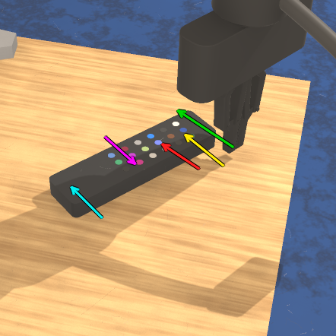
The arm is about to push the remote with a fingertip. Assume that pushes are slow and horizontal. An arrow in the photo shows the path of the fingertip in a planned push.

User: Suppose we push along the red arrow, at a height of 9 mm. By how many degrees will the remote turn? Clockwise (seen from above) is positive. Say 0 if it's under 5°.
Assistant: -18
